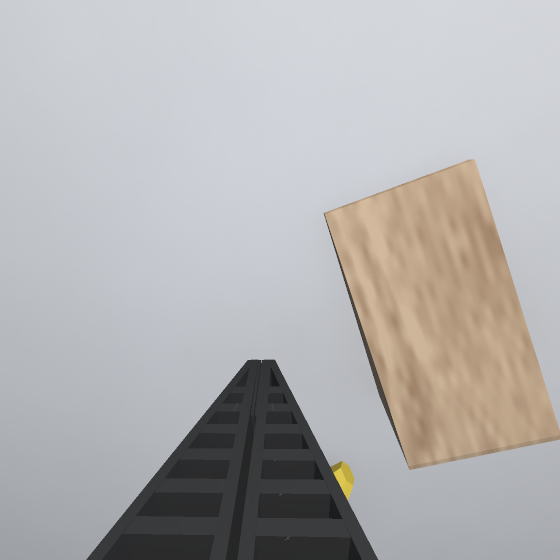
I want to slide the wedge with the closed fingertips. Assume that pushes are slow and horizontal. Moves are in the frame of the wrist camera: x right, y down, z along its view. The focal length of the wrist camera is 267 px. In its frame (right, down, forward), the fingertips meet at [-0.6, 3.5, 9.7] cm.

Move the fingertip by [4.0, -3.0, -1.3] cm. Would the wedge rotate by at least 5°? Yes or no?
Yes

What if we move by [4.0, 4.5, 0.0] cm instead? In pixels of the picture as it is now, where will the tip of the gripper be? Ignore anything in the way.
[372, 497]

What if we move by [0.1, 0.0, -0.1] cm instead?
[264, 376]

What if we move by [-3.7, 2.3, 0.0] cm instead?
[162, 437]
